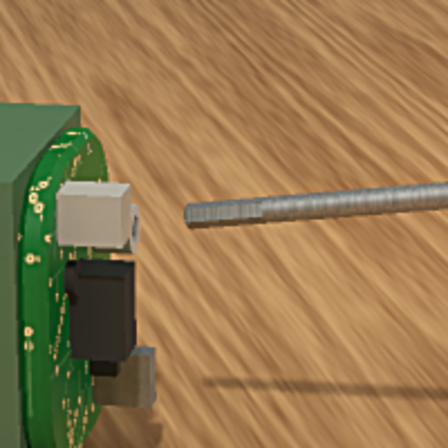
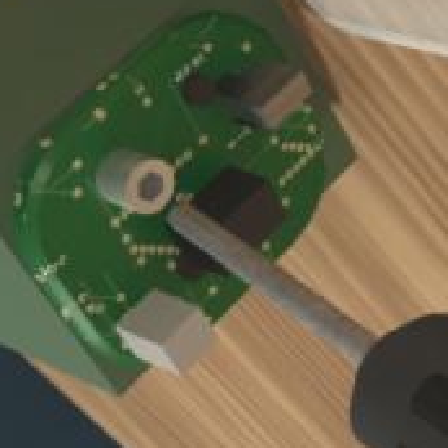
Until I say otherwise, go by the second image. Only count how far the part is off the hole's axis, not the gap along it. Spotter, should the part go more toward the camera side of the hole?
No
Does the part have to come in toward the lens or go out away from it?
out
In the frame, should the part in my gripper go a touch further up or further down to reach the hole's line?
up
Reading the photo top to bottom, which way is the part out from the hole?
Toward the bottom
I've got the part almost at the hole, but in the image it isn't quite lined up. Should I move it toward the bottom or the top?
top
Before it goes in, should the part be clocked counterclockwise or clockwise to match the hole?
counterclockwise
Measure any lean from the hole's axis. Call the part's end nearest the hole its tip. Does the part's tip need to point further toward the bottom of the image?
Yes
